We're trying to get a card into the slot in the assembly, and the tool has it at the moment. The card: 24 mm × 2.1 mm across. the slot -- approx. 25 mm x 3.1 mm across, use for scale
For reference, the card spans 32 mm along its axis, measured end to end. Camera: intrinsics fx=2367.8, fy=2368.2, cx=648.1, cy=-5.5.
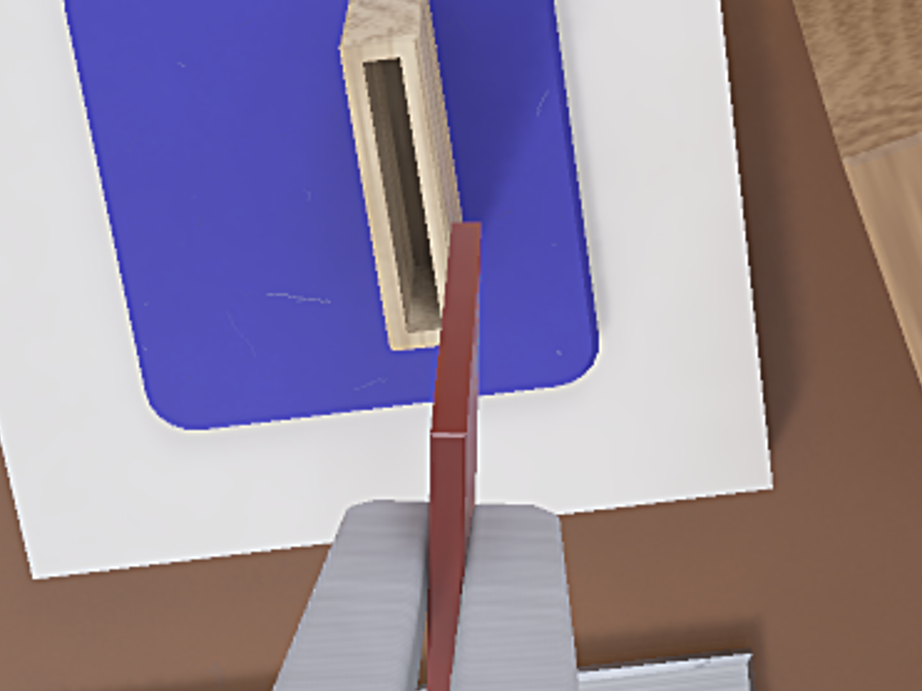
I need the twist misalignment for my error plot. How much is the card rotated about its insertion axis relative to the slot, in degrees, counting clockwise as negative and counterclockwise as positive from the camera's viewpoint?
-9°
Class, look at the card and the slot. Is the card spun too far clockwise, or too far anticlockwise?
clockwise
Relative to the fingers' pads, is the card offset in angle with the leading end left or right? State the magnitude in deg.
Left, 2°
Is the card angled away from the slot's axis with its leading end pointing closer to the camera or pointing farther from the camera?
Farther
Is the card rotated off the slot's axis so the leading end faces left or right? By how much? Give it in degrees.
Right, 1°
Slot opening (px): (404, 198)
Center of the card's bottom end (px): (463, 375)
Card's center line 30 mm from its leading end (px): (446, 599)
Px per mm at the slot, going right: 12.1
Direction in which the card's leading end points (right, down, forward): [-0.04, -0.29, 0.95]
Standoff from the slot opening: 28 mm
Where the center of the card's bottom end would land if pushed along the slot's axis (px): (472, 208)
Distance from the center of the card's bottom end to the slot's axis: 6 mm
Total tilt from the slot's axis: 3°
